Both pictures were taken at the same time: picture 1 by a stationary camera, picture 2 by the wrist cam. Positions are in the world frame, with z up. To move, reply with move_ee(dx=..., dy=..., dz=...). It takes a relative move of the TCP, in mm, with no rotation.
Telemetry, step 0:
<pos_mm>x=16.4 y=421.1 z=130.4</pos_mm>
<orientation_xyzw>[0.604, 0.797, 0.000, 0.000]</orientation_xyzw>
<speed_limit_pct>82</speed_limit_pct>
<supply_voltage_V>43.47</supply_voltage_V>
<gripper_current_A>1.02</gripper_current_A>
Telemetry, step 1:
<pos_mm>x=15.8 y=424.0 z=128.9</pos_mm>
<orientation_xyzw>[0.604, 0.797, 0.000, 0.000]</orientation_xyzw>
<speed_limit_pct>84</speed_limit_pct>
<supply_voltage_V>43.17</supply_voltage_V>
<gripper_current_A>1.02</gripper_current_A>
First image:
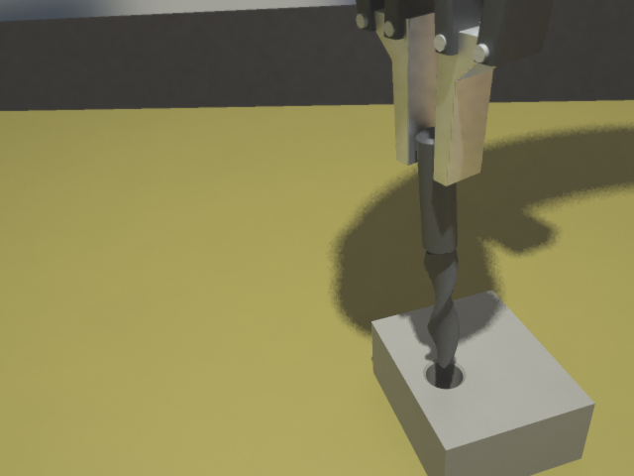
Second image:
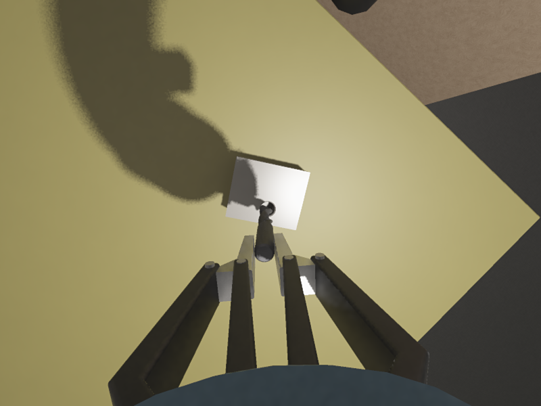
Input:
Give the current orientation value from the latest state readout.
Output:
[0.604, 0.797, 0.000, 0.000]

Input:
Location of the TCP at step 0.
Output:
x=16.4 y=421.1 z=130.4
